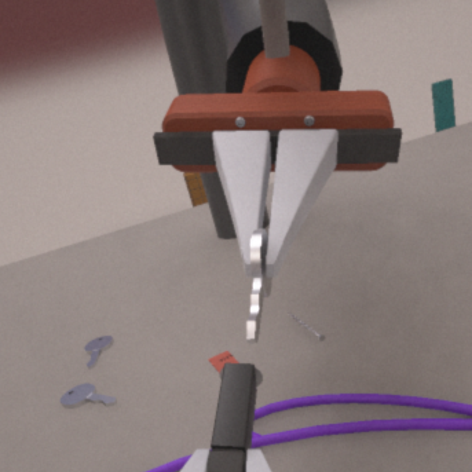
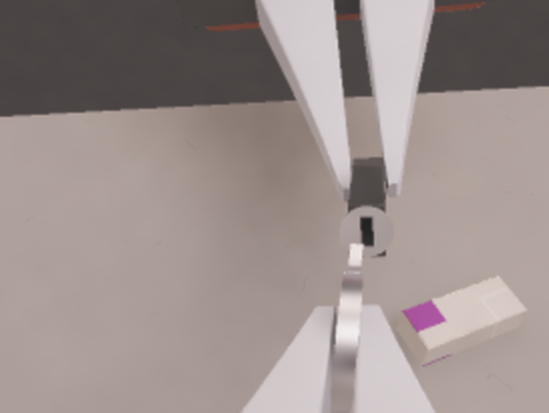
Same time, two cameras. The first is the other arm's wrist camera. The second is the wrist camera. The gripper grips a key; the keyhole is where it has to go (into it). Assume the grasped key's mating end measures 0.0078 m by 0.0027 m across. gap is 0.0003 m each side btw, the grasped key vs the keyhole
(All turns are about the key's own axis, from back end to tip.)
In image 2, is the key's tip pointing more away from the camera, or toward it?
Away
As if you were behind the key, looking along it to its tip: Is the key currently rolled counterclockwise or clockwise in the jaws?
Clockwise
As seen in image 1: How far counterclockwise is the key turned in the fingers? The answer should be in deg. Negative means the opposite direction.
6.5
